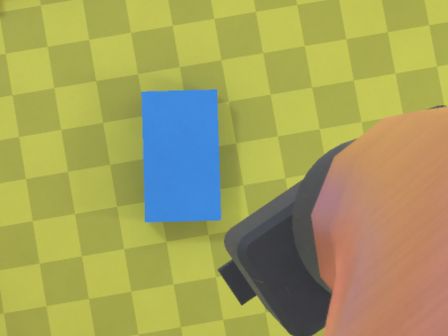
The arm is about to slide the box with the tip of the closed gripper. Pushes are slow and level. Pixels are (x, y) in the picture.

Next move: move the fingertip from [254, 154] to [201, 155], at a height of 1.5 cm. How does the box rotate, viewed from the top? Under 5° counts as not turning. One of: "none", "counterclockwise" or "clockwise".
none

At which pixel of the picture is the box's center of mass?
[180, 156]

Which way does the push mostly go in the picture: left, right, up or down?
left
